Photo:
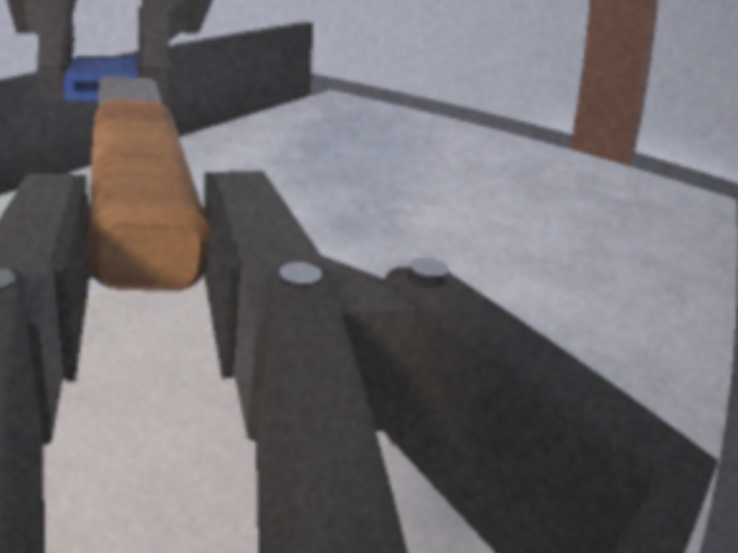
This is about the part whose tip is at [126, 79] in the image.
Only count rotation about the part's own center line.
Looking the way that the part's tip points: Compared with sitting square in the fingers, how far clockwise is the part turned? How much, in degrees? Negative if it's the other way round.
5.4
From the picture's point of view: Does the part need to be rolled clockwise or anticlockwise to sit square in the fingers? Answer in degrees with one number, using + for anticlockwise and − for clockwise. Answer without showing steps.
5.4
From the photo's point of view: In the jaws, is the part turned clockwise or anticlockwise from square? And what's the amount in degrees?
clockwise, 5.4°
